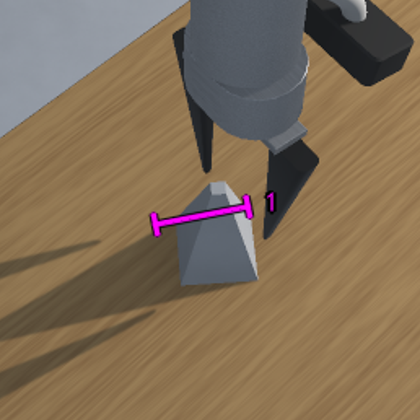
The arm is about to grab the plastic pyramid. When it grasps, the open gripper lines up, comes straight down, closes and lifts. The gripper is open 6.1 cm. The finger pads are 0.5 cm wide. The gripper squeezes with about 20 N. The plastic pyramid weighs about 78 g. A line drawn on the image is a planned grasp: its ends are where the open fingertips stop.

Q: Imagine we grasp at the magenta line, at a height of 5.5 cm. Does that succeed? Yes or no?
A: Yes
